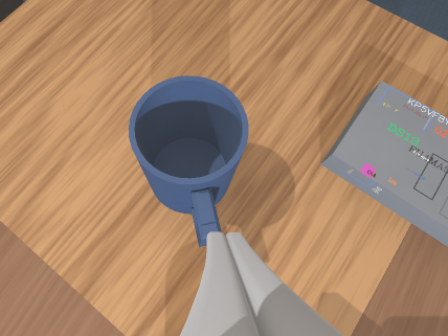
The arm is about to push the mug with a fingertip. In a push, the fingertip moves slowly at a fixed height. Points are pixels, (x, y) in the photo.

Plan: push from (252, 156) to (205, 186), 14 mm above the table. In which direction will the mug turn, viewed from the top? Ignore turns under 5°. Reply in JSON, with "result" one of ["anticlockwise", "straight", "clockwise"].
{"result": "clockwise"}
